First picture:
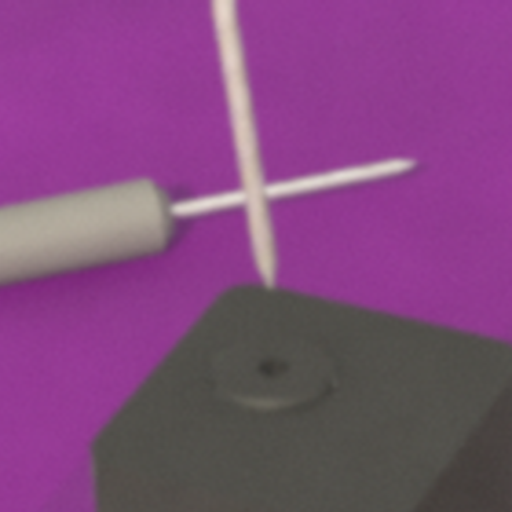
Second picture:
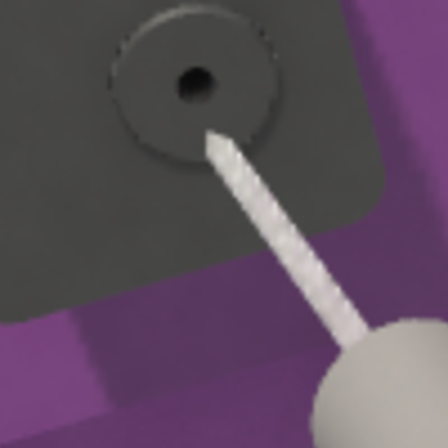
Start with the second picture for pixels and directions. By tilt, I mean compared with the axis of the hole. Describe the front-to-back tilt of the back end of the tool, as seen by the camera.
Leaning away from the camera
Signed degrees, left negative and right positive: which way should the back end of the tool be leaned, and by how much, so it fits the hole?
-9°
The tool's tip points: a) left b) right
a
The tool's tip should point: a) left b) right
b
